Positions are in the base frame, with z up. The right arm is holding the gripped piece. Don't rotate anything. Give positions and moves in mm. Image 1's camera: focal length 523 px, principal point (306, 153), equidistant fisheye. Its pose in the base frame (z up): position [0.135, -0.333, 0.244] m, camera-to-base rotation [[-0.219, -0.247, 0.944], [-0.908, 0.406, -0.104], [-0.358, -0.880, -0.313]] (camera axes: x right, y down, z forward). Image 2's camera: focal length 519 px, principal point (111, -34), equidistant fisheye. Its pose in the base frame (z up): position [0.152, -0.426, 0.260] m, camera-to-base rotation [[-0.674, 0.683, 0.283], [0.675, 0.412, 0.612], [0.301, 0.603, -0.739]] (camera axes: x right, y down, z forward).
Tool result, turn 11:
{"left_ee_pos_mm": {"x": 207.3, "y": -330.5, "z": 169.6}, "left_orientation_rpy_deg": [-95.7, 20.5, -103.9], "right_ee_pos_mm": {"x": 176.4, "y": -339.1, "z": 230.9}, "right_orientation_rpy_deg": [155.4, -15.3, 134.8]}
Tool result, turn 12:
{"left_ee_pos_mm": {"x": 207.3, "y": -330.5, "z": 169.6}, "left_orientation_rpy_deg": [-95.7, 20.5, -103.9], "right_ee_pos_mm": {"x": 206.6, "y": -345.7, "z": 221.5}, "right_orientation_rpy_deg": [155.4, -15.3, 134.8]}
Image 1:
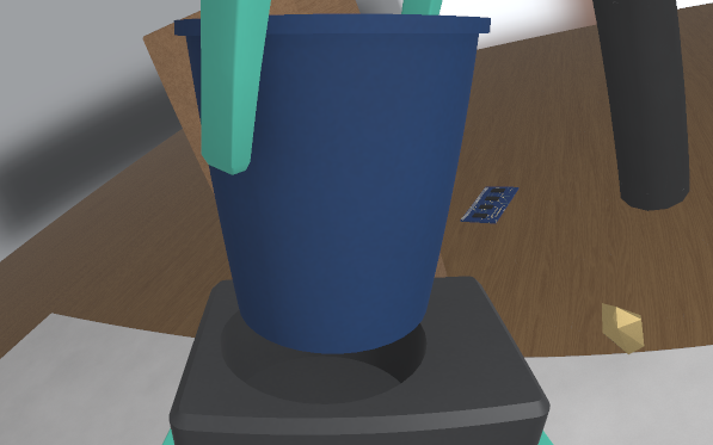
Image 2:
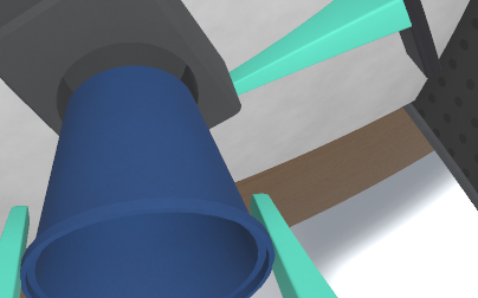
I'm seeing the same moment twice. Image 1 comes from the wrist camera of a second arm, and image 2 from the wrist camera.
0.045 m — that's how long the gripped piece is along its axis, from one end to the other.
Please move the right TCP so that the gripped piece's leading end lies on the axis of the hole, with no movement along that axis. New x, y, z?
{"x": 208.1, "y": -344.6, "z": 221.9}

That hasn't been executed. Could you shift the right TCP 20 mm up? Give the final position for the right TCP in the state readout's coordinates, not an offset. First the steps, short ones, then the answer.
Now at {"x": 206.6, "y": -345.7, "z": 221.5}
Move by {"x": 0.0, "y": 0.0, "z": 20.0}
x: 206.6 + 0.0 = 206.6
y: -345.7 + 0.0 = -345.7
z: 221.5 + 20.0 = 241.5
So: {"x": 206.6, "y": -345.7, "z": 241.5}
